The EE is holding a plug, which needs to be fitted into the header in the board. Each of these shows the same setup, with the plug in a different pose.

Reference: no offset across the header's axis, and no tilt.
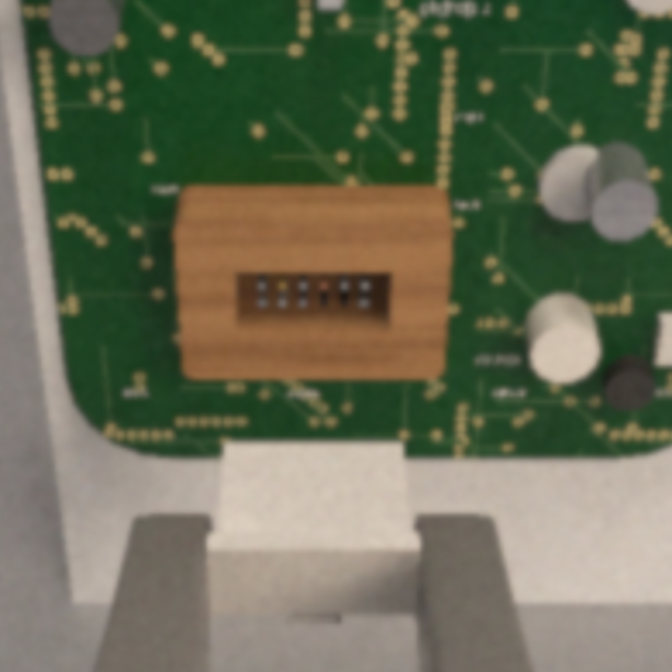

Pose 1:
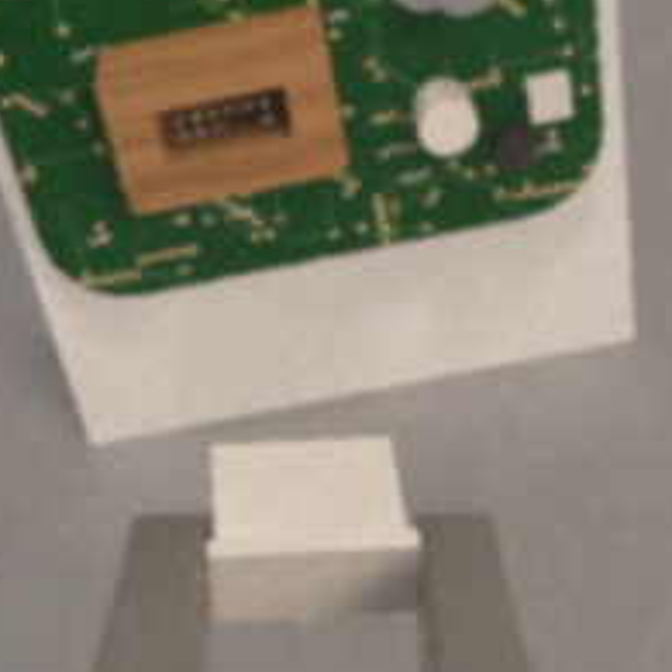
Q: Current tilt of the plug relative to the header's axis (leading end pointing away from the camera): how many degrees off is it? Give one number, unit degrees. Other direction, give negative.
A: 0.0
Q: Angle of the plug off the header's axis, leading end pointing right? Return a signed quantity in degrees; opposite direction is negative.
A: 0.0
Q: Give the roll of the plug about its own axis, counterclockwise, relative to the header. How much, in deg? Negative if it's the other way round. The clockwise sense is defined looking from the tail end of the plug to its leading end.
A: -10.3
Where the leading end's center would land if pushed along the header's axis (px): [257, 109]
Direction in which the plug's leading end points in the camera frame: [-0.08, -0.69, 0.72]

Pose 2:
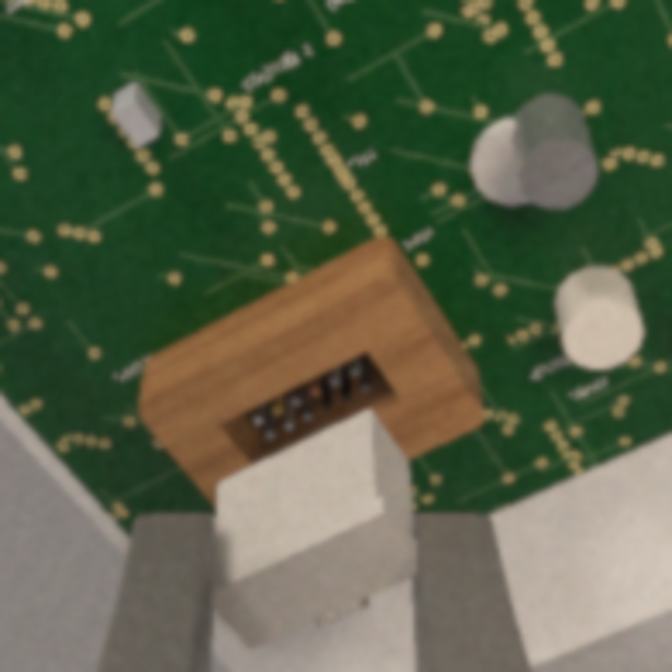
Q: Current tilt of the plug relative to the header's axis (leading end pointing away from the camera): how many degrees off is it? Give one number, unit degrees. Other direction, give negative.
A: 0.2
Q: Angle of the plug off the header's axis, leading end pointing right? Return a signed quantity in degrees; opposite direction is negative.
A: 0.2
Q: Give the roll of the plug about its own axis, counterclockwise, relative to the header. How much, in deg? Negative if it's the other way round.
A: 0.0
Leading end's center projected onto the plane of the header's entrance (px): [312, 414]
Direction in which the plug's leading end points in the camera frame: [-0.01, -0.68, 0.74]

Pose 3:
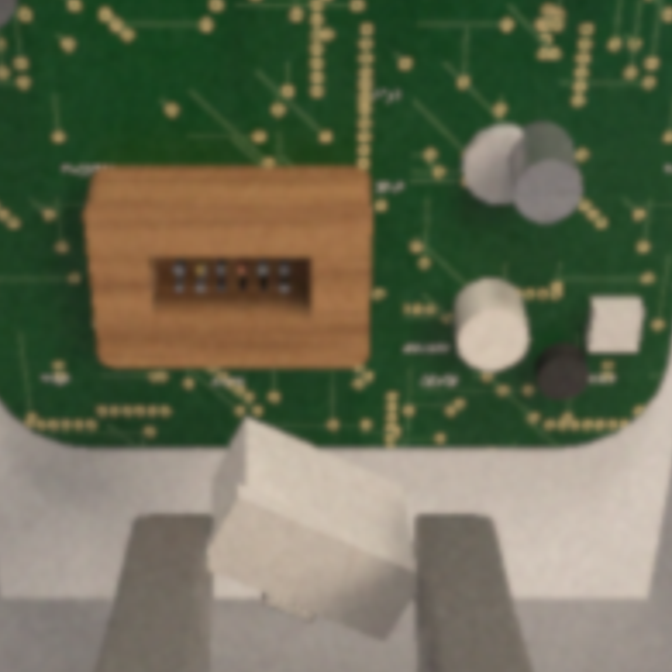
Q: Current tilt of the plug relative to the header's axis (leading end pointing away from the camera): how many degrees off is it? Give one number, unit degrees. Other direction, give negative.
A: 8.4
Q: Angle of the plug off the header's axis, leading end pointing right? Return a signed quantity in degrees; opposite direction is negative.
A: -1.5
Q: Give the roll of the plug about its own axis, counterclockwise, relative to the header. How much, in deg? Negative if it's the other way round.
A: -27.5
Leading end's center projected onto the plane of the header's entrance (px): [308, 330]
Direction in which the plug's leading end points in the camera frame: [-0.03, -0.55, 0.83]

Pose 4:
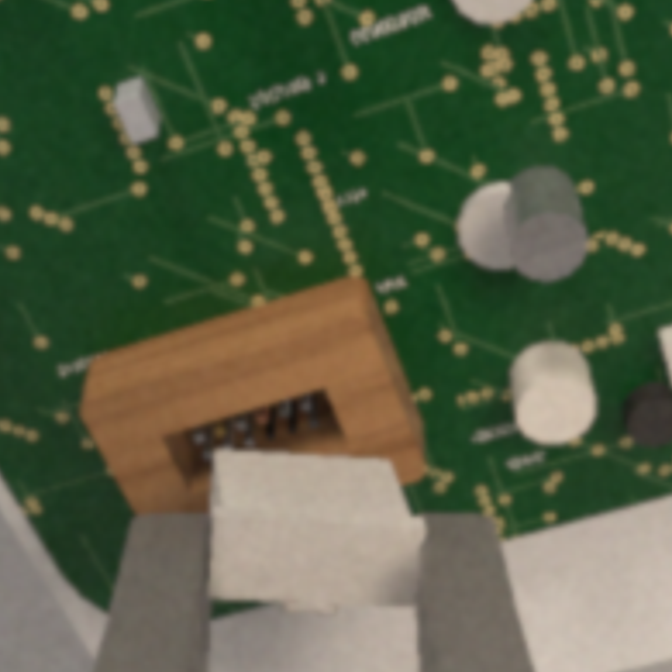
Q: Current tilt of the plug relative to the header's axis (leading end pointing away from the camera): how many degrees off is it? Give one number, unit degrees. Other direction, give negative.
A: 14.4
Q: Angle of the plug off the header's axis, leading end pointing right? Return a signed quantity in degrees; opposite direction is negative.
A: -5.4
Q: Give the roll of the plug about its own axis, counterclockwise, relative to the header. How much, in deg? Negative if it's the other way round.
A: -26.7
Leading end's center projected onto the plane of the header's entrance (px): [299, 457]
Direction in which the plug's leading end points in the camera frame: [-0.10, -0.46, 0.88]

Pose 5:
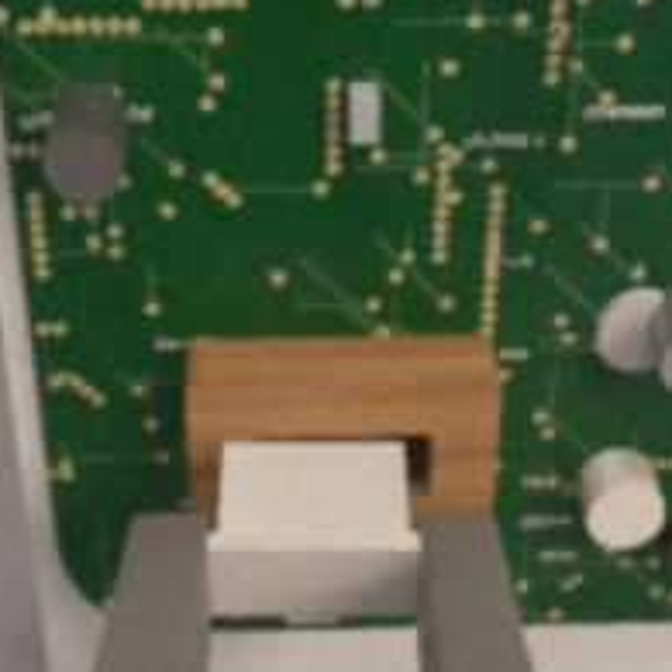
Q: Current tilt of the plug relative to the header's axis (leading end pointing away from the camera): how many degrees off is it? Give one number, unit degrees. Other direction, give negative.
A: -2.3
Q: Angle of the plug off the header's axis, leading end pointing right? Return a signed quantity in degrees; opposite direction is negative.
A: 1.9
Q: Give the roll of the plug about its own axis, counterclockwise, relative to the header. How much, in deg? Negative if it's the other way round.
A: 0.0
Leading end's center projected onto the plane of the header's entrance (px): [313, 467]
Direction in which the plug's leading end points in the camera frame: [0.00, -0.67, 0.74]

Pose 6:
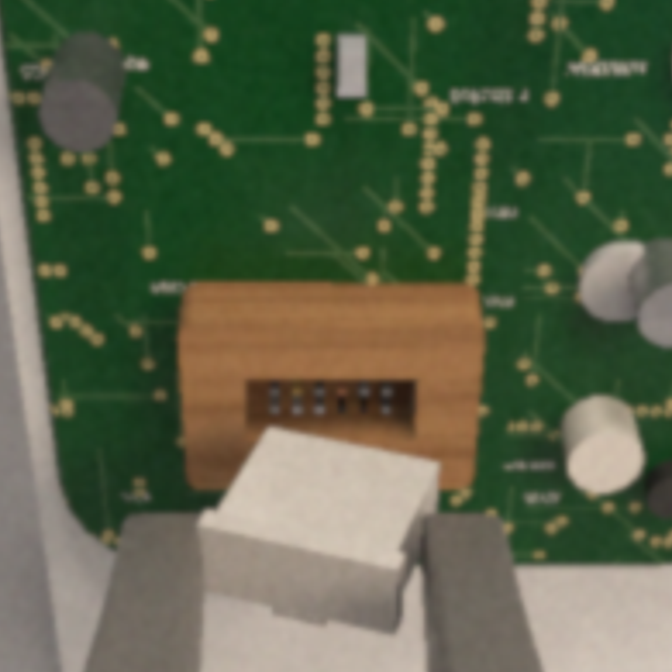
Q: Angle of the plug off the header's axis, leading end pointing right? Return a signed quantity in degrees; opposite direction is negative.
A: 19.1
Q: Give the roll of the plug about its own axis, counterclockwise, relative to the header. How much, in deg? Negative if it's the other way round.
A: 0.0
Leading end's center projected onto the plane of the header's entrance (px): [351, 414]
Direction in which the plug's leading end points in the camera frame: [0.33, -0.64, 0.70]

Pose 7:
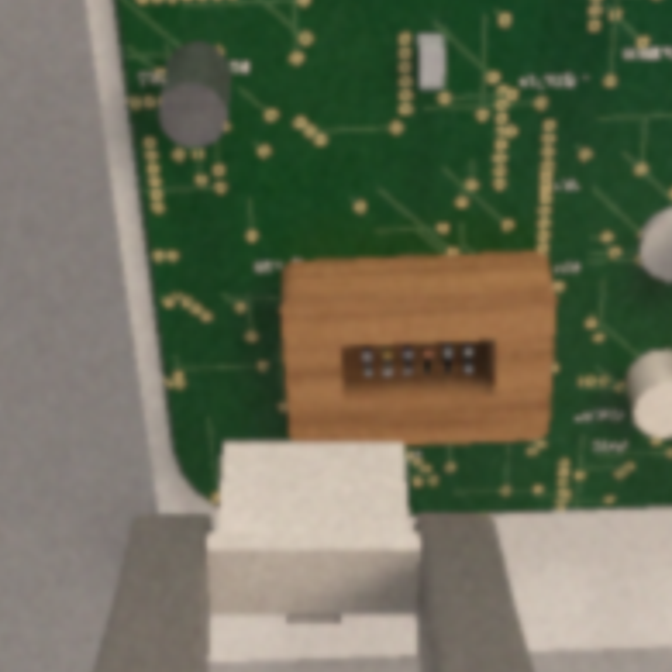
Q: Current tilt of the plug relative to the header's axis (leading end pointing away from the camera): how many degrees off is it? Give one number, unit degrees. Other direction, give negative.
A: 0.0
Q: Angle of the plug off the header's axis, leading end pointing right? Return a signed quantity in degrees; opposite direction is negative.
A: 0.0
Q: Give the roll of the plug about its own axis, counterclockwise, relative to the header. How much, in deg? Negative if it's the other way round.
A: -2.7
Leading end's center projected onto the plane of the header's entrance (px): [313, 317]
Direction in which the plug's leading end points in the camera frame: [0.00, -0.67, 0.74]
